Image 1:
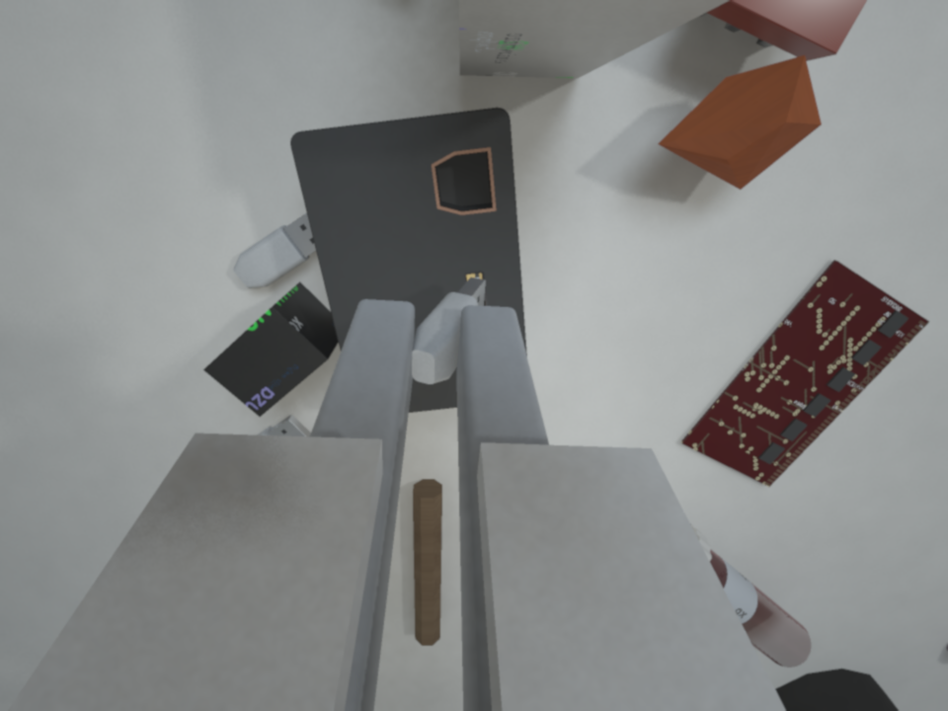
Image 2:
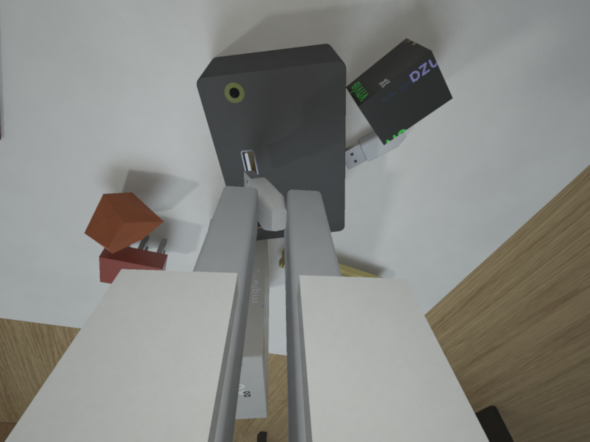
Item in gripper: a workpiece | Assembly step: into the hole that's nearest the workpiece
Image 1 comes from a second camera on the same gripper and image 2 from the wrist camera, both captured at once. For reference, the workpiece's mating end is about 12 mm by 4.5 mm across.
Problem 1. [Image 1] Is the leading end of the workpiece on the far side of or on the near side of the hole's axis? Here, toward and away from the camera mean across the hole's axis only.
near side
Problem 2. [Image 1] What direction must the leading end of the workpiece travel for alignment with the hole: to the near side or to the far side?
far side
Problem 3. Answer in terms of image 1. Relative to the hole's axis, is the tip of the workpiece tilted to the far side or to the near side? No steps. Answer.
near side
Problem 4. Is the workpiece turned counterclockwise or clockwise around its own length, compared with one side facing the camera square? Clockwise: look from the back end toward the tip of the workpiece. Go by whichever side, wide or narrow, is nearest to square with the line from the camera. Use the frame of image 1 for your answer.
counterclockwise
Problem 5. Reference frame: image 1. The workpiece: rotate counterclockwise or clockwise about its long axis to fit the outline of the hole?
counterclockwise
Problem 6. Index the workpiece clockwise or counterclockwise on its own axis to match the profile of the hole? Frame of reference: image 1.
counterclockwise
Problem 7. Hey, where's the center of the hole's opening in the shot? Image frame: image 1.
(476, 293)
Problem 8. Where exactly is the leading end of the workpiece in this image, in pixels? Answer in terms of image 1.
(476, 297)
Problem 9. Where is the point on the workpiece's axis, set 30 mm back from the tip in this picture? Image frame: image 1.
(434, 352)
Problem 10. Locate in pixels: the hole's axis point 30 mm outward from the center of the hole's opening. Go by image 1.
(479, 328)
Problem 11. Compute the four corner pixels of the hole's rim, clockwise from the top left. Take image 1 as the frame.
(465, 274), (482, 272), (486, 311), (470, 313)
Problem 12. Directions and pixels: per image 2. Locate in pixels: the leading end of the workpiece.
(249, 183)
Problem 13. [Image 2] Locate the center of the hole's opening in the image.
(249, 163)
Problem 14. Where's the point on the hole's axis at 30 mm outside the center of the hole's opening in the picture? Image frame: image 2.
(245, 199)
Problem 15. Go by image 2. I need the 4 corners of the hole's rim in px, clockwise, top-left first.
(241, 152), (252, 150), (257, 174), (247, 175)
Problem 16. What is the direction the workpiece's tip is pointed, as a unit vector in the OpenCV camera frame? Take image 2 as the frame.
[-0.41, -0.45, 0.79]
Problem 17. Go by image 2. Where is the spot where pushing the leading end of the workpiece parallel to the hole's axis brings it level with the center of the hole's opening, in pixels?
(250, 168)
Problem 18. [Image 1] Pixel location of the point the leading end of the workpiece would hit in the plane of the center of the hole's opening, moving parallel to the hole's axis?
(475, 284)
